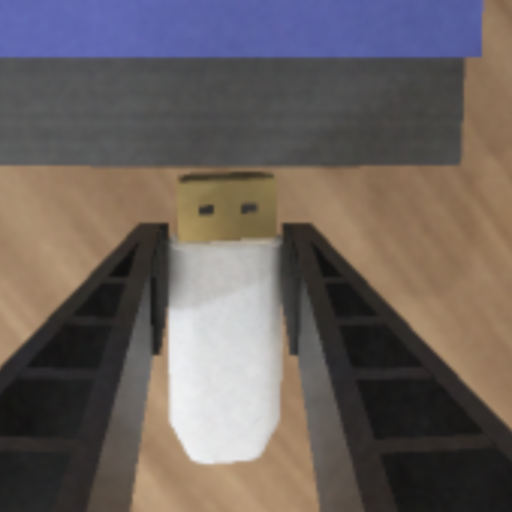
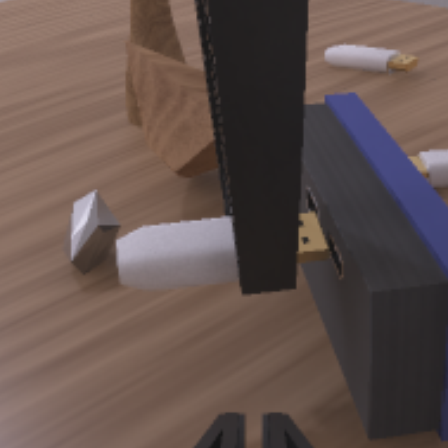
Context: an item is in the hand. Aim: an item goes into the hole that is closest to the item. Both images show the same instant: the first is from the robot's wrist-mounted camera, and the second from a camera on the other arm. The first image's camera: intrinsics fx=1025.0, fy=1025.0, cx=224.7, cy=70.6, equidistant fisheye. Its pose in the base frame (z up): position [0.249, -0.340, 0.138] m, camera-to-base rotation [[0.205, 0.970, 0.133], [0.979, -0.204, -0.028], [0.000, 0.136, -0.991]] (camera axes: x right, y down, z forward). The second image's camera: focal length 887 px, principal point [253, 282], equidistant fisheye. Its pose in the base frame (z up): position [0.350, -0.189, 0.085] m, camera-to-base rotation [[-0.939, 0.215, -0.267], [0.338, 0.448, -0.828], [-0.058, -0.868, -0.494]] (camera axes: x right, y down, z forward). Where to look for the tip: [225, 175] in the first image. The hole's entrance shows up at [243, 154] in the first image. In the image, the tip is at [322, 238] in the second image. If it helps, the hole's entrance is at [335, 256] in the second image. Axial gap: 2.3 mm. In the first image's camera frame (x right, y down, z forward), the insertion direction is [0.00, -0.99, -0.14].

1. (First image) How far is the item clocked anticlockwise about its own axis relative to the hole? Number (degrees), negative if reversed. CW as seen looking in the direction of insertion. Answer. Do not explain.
-9
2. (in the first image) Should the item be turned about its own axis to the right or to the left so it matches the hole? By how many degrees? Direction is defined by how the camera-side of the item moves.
Left, 9°
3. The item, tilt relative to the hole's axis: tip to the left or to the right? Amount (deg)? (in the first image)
0°
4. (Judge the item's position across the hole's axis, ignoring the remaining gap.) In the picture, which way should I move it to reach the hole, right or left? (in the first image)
right
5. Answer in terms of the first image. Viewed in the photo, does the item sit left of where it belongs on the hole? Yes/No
Yes
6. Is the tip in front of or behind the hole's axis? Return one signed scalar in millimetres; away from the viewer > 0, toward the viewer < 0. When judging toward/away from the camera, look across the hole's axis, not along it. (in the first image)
-3.4
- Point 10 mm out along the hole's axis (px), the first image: [242, 221]
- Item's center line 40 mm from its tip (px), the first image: [225, 428]
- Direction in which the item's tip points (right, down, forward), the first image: [0.00, -0.99, -0.14]
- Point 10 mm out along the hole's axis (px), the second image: [290, 261]
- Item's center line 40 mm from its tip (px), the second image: [138, 259]
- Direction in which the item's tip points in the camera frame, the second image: [0.99, -0.12, 0.09]
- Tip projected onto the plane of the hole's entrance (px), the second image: [332, 237]
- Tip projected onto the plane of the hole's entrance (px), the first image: [225, 159]
